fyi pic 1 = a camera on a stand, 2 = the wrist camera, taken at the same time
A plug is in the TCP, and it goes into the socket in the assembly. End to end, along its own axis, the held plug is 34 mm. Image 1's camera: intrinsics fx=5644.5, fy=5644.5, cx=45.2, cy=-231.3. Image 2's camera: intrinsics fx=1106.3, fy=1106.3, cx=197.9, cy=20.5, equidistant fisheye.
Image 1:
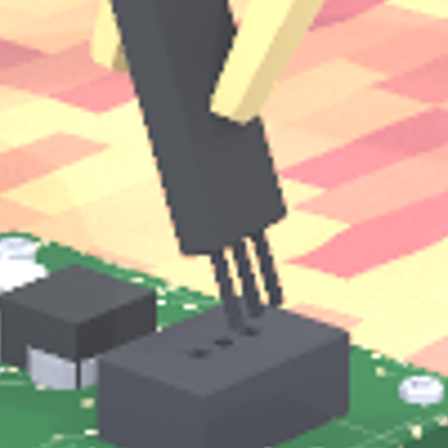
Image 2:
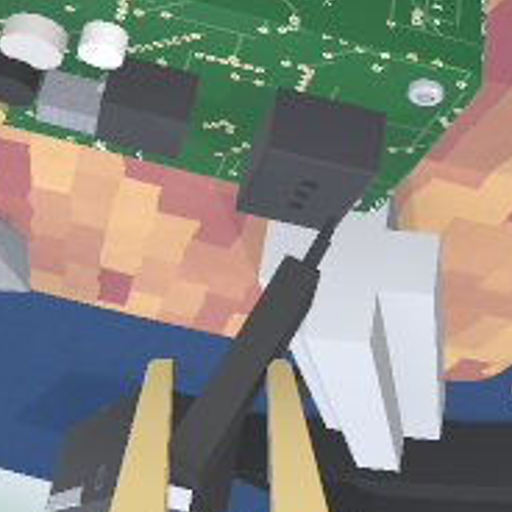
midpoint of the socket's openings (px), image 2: (302, 195)

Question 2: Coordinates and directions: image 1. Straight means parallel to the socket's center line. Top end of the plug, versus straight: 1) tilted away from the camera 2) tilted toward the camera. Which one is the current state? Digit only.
1
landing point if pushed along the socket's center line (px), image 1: (257, 353)
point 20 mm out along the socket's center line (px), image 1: (225, 134)

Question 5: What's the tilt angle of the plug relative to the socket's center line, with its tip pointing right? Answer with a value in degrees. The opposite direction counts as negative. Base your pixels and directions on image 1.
15.9
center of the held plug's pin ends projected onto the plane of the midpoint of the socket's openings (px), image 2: (334, 203)
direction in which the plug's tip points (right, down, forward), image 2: [0.52, -0.71, 0.48]
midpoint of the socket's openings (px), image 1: (223, 341)
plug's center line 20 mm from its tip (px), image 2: (246, 368)

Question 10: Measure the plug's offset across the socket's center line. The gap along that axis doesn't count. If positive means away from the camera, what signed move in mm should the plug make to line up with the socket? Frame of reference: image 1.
+2.7 mm

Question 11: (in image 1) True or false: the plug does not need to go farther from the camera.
False

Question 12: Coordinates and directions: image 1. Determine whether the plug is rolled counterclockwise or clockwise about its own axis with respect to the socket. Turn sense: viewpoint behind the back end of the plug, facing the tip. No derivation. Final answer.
counterclockwise

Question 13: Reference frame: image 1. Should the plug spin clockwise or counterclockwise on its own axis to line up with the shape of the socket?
clockwise

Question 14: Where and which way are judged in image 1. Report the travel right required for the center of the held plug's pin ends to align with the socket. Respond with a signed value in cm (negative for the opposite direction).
-0.31

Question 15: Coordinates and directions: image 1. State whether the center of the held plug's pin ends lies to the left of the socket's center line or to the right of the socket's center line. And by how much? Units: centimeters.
0.31 cm right
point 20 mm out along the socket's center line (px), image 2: (274, 353)
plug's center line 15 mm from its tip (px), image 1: (213, 157)
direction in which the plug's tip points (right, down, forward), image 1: [0.27, 0.96, 0.06]
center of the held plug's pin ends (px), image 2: (329, 230)
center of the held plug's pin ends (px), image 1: (257, 316)

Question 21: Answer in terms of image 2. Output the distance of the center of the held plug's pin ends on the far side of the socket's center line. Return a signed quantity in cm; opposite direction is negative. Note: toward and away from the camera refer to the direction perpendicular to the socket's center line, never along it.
0.08
